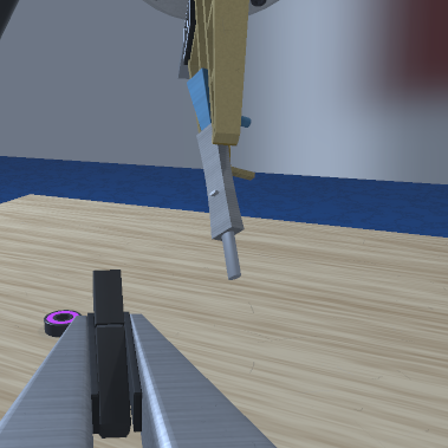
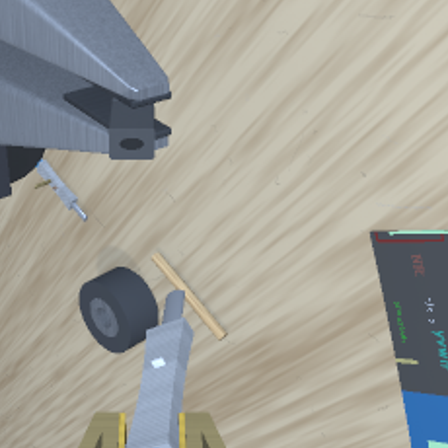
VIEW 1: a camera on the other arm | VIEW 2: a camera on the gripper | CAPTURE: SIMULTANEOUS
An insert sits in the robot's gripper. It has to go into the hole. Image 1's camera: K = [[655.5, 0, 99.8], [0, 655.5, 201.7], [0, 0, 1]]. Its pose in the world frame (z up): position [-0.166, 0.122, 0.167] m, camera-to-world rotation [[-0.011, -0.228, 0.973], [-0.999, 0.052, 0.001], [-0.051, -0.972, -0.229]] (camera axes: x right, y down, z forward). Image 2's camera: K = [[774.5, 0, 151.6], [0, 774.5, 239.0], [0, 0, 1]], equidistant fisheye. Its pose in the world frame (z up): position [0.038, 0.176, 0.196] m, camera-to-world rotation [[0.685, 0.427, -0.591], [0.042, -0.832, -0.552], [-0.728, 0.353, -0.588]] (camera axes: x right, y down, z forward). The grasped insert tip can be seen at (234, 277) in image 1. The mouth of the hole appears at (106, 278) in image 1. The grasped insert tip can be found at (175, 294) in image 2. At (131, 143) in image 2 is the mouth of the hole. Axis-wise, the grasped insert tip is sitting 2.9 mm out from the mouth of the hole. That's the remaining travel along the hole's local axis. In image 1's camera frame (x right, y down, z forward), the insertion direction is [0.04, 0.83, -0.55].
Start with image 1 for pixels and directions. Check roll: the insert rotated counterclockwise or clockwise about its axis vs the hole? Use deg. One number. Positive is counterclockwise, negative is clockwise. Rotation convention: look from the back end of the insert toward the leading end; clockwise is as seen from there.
28

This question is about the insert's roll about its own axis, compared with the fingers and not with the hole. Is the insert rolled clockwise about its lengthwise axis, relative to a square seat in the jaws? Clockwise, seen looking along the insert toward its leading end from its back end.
No

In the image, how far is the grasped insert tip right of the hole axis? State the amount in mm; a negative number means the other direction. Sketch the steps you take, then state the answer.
Leading end at (234, 277), hole at (106, 278)
Gap along the axis ≈ 2.9 mm
Pushed straight in, it lands at (236, 289)
Its miss has a component of 128.1 px right
Scale that way ≈ 4.9 px/mm
Offset = 128.1 / 4.9 = 26.1 mm
So: 26.1

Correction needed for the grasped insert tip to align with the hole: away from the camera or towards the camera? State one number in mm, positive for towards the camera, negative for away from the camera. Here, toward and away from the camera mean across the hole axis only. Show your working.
Image 1: leading end at (234, 277), hole at (106, 278)
Image 2: leading end at (175, 294), hole at (131, 143)
Let g be the gap along the axis, d the offset away from image 1's camera, and s the offset to the right in image 1
s ≈ 26.1 mm
In image 1 it looks -1.3 mm out along the axis: 0.89 g - 0.45 d + 0.05 s = -1.3
In image 2 it looks 8.9 mm across the axis (right is positive): 1.0 d - 0.1 s = 8.9
Solving: g = 2.9 mm, d = 11.5 mm
So: 11.5

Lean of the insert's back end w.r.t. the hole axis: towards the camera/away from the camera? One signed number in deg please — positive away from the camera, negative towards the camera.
-6
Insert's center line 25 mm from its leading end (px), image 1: (218, 175)
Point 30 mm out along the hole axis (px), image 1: (100, 158)
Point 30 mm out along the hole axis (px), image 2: (126, 252)
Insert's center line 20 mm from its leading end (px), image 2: (164, 372)
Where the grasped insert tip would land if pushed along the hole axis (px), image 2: (175, 284)
